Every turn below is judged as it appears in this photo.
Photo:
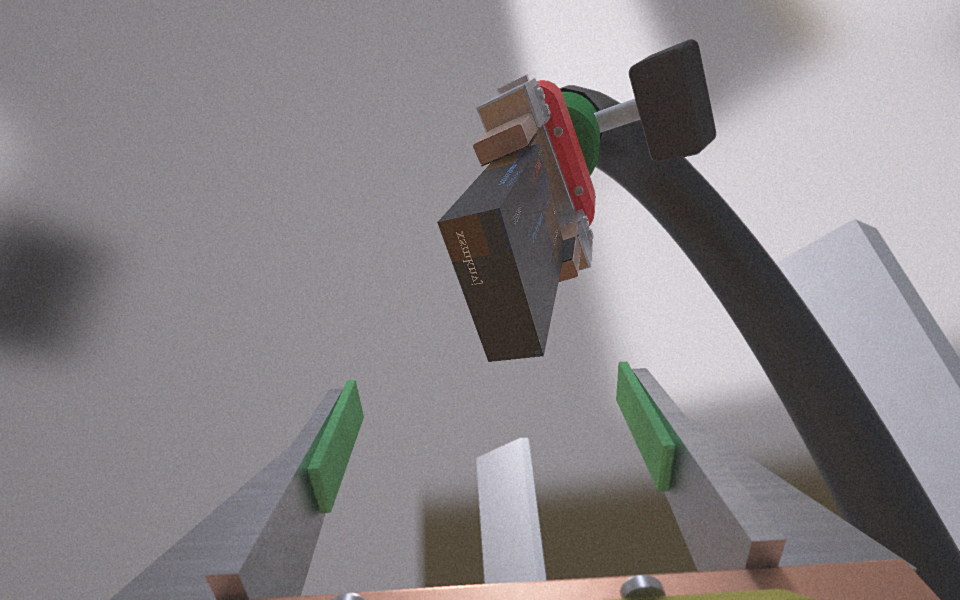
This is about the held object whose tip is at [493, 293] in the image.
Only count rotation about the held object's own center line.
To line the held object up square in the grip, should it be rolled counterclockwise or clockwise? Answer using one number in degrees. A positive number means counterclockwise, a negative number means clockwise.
7

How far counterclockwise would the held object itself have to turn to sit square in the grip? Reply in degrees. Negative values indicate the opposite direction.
7
